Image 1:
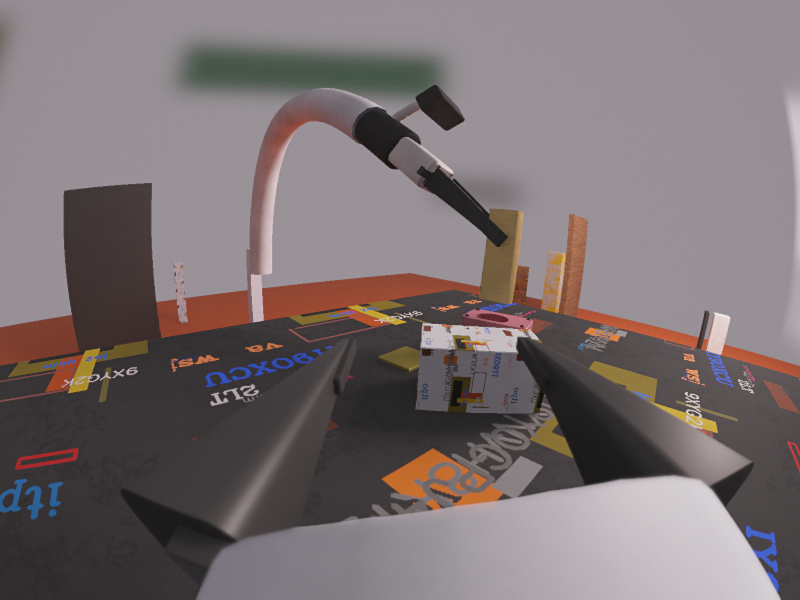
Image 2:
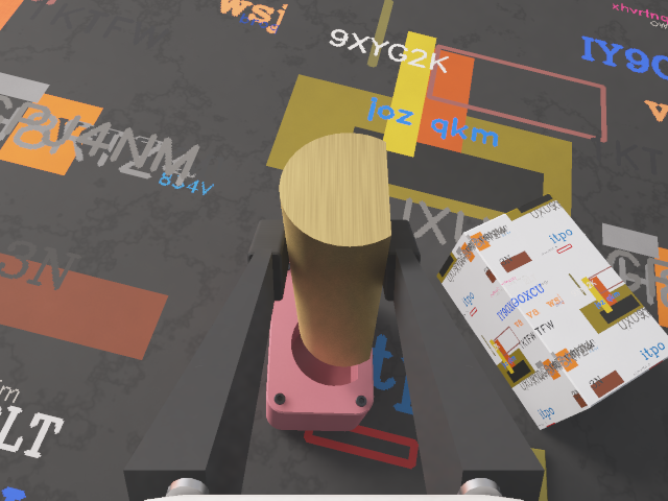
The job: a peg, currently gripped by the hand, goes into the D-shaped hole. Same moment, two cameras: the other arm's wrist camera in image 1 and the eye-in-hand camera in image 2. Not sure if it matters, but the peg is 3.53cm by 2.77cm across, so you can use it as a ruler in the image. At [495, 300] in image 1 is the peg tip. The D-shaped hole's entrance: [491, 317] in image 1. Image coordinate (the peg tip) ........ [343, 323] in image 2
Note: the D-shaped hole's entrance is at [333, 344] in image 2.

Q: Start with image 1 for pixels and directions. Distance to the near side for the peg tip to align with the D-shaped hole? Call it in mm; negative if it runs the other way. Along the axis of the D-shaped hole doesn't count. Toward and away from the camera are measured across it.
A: -2.4
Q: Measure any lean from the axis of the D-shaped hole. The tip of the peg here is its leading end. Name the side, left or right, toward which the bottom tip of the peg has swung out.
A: left
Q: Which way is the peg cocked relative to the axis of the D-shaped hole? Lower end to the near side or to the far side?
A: near side
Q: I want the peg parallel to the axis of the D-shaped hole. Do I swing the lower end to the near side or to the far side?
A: far side
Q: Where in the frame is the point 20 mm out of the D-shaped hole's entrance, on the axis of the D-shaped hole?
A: [494, 299]
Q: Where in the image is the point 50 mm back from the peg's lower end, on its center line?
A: [502, 252]
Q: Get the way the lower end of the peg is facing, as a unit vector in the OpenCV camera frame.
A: [-0.12, 0.98, 0.15]
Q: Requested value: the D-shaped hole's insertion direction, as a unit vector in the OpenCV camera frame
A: [-0.04, 0.97, 0.23]
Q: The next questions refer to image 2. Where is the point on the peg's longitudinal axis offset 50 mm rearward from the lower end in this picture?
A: [345, 264]
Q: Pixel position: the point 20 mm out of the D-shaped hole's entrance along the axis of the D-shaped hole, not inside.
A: [338, 327]
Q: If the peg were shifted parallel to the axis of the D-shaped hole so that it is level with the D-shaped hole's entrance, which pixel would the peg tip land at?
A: [337, 339]
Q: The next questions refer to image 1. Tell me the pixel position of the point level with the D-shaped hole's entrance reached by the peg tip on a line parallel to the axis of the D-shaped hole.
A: [493, 318]
